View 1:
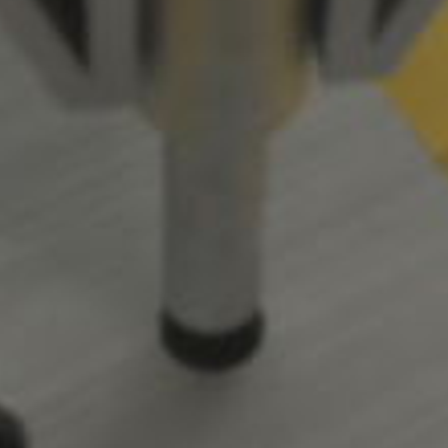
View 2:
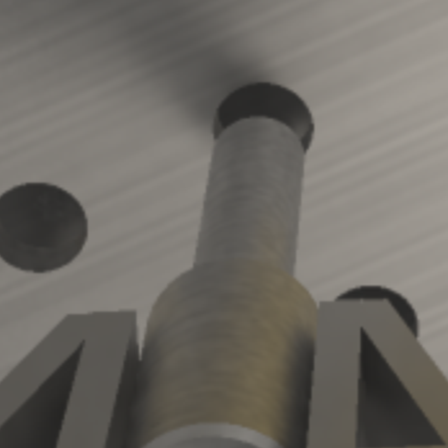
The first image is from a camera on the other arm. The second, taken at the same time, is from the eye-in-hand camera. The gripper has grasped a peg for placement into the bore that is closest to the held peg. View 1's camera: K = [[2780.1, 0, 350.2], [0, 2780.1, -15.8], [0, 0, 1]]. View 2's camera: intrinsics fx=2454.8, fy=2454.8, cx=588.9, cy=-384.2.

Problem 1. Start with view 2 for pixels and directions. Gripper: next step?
It's lined up and straight, so push it straight in.

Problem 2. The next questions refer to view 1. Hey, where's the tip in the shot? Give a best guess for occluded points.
(211, 295)

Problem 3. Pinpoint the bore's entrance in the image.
(211, 326)

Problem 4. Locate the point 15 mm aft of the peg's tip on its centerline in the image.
(215, 164)

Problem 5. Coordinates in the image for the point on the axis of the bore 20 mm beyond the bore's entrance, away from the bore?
(216, 153)

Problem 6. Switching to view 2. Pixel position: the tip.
(258, 154)

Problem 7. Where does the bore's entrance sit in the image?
(263, 128)

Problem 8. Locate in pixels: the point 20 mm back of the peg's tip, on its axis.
(239, 302)

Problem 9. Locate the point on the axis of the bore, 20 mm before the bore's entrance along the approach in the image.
(244, 269)

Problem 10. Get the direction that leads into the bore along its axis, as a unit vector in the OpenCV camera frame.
[-0.07, -0.25, 0.97]

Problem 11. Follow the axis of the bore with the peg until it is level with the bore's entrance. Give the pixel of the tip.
(262, 129)

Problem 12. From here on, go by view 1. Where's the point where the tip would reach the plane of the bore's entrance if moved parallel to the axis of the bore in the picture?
(210, 327)

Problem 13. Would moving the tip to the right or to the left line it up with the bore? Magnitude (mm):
0 mm
